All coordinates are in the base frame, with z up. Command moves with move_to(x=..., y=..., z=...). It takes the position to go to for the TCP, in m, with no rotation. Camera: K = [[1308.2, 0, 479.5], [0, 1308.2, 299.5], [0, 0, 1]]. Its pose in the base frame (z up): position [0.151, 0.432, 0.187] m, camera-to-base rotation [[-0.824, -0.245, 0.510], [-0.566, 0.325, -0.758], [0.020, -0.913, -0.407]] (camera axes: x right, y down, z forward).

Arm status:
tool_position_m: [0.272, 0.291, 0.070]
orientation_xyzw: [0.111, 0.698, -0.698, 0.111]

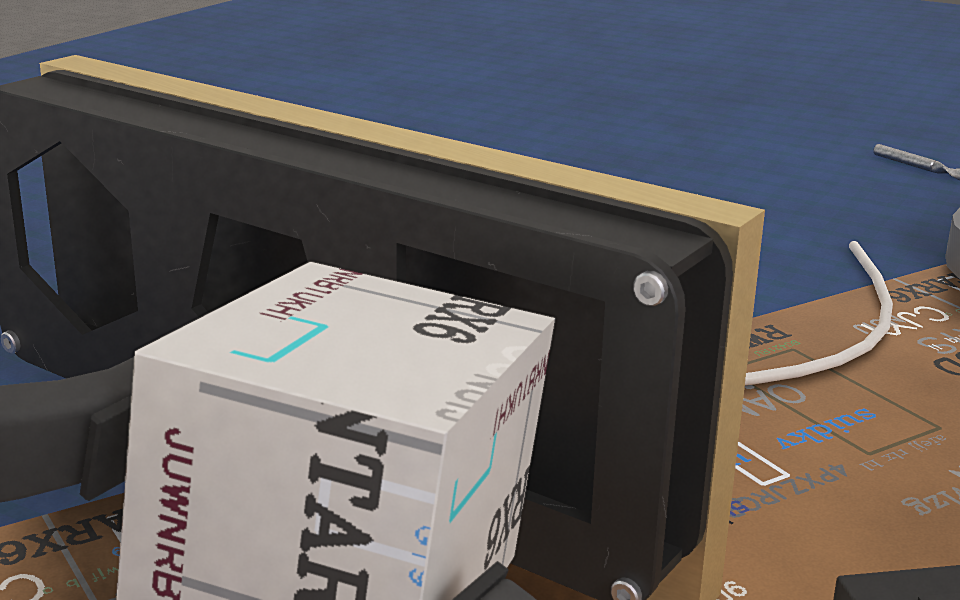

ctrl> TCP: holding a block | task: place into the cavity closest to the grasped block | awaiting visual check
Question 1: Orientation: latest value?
[0.111, 0.698, -0.698, 0.111]
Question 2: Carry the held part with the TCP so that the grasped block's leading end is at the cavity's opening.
move_to(x=0.270, y=0.266, z=0.066)
